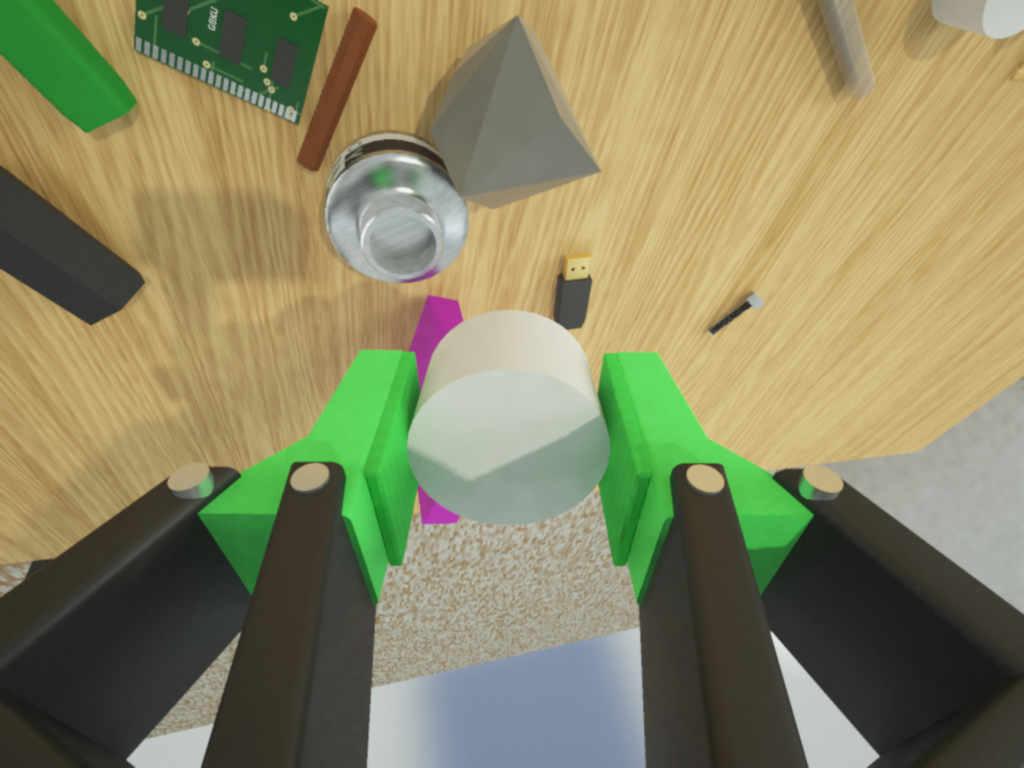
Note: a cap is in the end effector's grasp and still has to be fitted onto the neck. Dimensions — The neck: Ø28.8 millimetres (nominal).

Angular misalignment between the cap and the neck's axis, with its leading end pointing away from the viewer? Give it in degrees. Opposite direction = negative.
18

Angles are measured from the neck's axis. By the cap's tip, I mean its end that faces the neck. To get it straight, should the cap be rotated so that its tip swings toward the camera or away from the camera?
Toward the camera

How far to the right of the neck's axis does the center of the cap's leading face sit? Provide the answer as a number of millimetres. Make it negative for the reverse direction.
19.8

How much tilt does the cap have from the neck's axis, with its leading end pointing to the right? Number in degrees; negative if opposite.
11

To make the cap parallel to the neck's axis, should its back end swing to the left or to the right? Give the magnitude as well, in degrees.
11° right

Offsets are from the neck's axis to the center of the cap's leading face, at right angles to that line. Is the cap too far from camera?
No

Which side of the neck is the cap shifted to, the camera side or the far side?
The camera side, 15.8 mm.

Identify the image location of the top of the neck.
(403, 246)

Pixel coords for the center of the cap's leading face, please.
(509, 385)

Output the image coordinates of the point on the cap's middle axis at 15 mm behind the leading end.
(509, 427)

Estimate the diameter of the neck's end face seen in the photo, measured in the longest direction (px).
79

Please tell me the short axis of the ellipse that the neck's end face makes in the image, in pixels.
69

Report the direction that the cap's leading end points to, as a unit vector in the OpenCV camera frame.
[-0.01, -0.54, 0.84]

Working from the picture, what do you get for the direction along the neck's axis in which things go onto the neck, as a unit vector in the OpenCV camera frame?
[-0.23, -0.74, 0.64]

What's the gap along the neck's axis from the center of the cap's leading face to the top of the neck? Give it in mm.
87.3 mm

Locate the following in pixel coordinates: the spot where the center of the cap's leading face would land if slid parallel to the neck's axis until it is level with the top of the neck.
(450, 194)

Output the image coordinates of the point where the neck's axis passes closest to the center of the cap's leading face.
(433, 445)
